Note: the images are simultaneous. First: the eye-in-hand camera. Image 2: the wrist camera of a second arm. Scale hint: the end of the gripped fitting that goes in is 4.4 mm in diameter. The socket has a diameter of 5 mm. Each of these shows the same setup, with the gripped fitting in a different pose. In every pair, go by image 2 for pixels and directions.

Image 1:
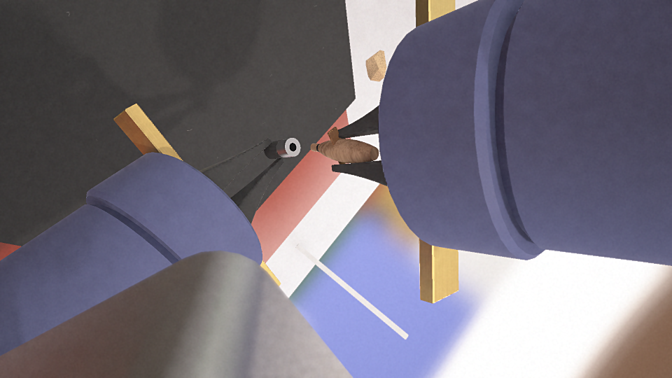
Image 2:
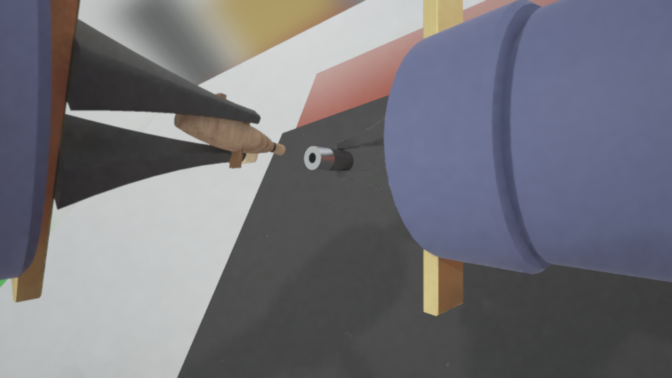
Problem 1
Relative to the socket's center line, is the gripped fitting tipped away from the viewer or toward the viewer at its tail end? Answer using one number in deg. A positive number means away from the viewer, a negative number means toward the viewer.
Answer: -4

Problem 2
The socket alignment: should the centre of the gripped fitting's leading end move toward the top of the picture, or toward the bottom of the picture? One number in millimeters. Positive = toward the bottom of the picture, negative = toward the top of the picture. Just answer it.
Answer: 1.9

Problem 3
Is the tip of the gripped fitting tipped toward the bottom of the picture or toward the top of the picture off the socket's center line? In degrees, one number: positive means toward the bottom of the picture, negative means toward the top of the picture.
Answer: 8

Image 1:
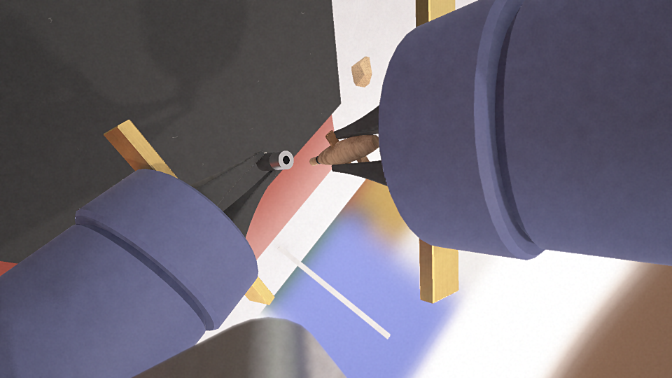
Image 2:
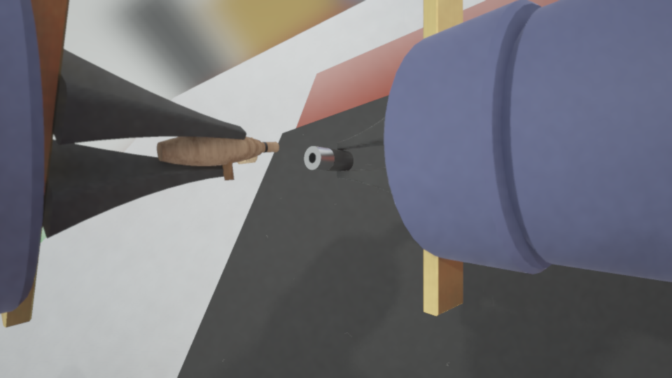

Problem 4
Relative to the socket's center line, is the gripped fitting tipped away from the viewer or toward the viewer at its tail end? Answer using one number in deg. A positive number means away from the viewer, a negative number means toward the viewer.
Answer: 4

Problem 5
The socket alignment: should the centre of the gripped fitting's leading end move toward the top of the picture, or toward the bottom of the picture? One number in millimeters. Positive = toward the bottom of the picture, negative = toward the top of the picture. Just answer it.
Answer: 3.0

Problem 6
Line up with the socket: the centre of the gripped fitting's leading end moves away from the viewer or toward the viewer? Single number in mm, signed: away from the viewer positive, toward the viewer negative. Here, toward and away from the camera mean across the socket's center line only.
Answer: -0.9

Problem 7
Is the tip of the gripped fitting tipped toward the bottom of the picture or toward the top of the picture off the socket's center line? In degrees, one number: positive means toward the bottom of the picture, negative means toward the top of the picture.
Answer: -8

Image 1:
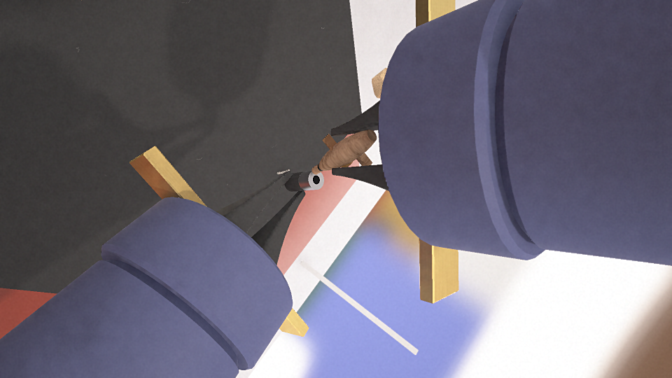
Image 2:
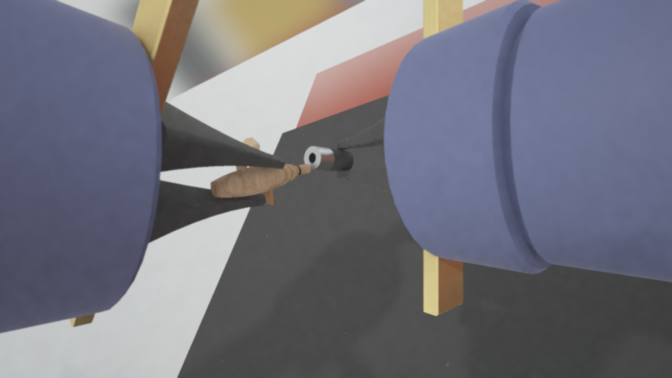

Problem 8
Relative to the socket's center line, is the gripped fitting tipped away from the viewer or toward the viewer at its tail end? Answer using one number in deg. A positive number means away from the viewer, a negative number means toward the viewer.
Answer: 8

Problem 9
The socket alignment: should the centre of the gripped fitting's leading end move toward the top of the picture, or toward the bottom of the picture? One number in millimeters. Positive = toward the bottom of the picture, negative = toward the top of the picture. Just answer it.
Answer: -4.8

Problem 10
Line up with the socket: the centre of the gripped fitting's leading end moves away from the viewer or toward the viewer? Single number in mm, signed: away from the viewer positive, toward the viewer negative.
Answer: -1.0

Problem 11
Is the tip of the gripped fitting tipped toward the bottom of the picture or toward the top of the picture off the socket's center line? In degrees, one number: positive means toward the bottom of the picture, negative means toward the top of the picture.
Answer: -14

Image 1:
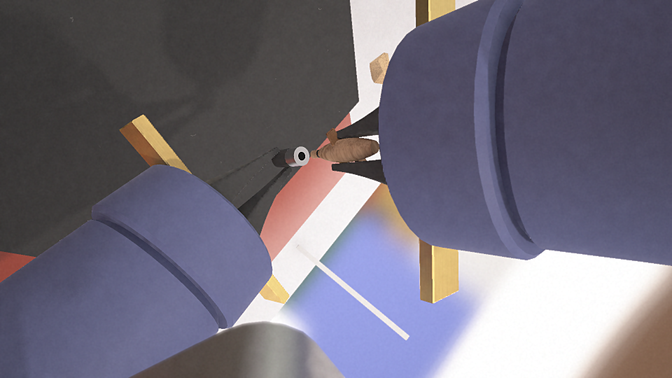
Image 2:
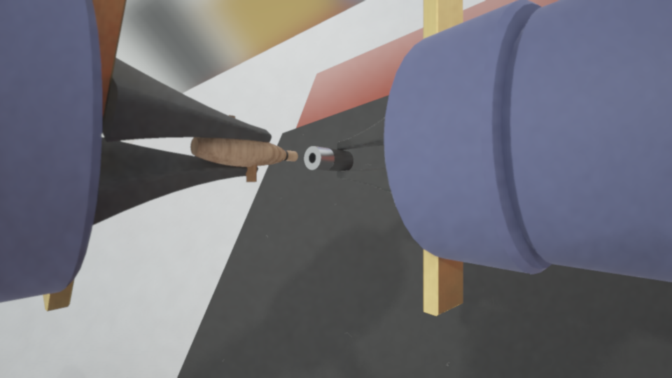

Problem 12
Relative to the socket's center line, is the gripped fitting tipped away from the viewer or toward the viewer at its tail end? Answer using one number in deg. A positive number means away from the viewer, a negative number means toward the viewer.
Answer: 0

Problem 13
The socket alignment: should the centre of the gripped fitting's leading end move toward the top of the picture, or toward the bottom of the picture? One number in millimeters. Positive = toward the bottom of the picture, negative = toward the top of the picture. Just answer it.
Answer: -0.1

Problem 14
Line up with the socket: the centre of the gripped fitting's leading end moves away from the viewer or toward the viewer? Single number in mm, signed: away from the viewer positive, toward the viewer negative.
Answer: -0.1

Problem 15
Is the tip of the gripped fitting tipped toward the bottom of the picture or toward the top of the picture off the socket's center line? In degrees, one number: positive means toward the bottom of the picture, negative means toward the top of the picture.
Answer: 0

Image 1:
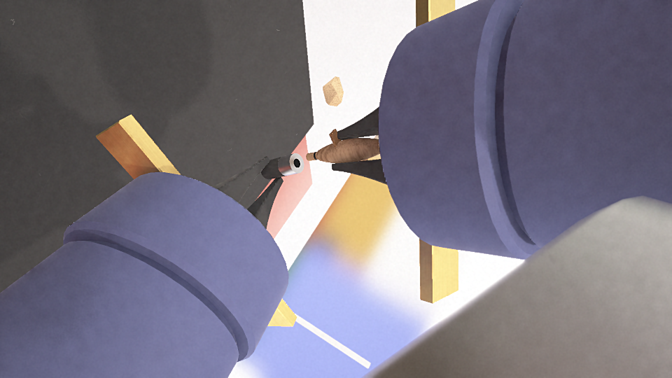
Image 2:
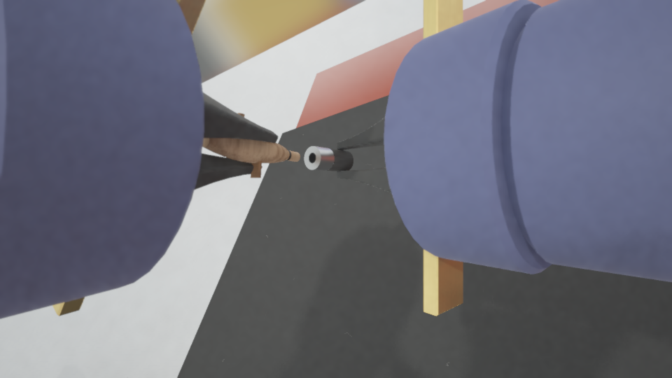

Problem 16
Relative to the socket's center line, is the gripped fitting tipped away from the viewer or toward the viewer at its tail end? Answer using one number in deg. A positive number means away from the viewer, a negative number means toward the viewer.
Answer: -1

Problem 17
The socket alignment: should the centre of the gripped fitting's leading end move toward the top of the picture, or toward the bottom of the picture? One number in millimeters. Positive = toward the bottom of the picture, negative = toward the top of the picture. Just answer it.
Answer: -0.4

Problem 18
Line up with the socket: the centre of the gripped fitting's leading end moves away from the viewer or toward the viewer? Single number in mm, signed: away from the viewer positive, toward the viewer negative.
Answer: -4.6

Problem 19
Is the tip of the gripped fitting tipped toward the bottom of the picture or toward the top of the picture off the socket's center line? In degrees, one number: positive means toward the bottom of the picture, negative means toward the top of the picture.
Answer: 4
